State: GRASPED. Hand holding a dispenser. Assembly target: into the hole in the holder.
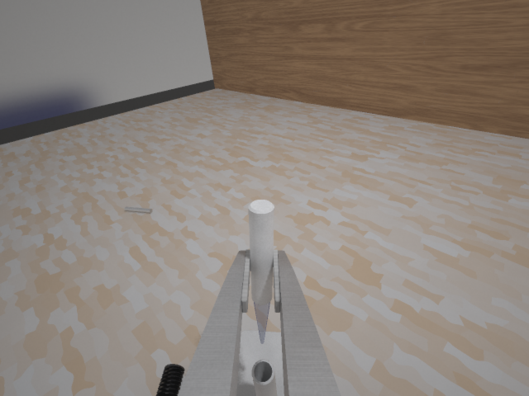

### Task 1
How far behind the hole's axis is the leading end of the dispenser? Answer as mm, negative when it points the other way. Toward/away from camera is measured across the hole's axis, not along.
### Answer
15.0
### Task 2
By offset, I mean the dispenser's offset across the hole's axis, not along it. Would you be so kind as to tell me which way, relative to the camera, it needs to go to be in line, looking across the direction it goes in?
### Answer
Toward the camera
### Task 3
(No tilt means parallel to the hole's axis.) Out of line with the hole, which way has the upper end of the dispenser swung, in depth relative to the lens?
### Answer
Away from the lens
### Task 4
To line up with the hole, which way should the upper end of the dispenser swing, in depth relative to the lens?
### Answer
Toward the lens
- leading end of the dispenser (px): (262, 342)
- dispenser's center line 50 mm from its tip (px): (261, 288)
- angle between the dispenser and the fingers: 90°
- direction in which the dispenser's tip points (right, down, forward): [0.00, 0.87, 0.50]
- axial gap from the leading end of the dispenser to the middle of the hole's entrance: 4.1 mm
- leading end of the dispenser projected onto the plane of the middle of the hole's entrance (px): (262, 345)
